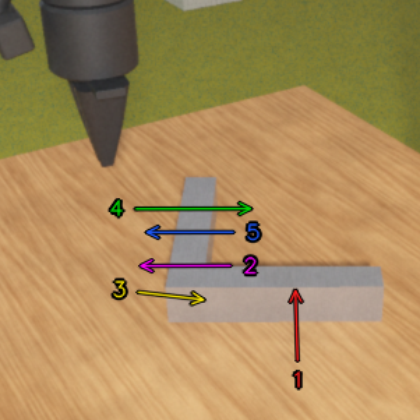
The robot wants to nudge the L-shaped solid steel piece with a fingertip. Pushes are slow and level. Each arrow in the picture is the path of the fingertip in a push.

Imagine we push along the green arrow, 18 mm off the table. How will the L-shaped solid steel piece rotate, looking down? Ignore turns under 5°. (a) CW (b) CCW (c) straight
a
